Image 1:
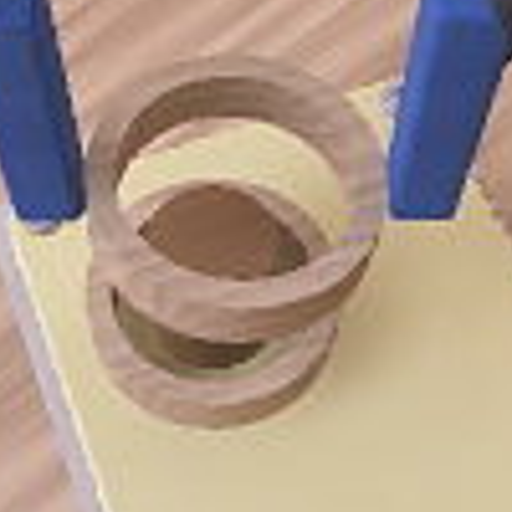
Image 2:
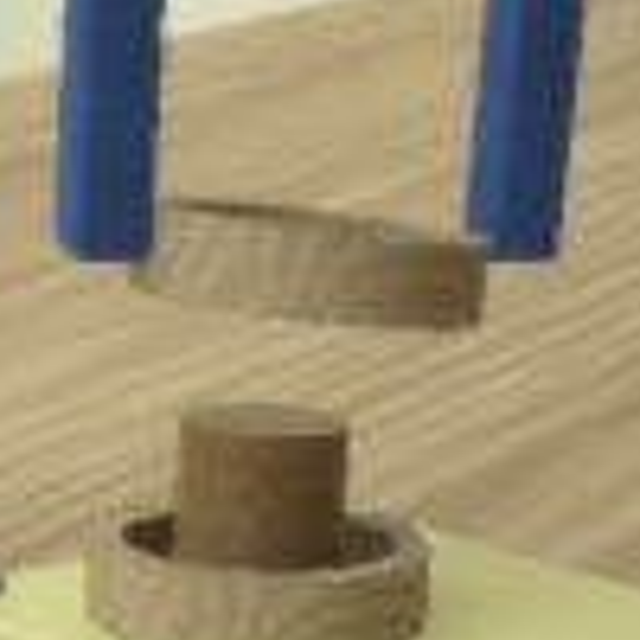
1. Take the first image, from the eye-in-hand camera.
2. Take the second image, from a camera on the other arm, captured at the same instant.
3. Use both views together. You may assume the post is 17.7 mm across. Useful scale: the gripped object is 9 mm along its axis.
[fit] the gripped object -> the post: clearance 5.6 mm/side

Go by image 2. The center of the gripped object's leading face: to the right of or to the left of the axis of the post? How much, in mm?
right, 3.6 mm

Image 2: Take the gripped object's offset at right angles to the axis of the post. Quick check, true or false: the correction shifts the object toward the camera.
False

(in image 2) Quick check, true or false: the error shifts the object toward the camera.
True

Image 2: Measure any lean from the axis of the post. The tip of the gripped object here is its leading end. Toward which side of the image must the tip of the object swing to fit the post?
Right

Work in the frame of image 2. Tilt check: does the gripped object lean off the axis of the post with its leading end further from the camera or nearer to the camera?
nearer
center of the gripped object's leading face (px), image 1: (232, 212)
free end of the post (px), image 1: (211, 241)
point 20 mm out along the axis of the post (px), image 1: (208, 158)
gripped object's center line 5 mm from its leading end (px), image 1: (235, 190)
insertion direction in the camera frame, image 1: [-0.01, 0.52, 0.85]
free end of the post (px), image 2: (264, 418)
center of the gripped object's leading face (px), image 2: (305, 304)
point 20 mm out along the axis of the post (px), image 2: (272, 223)
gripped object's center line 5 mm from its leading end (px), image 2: (310, 254)
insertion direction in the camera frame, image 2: [-0.05, 0.96, 0.28]
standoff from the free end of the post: 12.2 mm
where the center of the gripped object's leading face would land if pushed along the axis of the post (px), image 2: (299, 423)
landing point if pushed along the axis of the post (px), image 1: (233, 260)

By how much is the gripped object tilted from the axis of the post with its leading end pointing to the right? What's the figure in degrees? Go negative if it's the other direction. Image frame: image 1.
-5

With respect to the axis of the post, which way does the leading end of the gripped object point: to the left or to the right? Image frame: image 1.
left
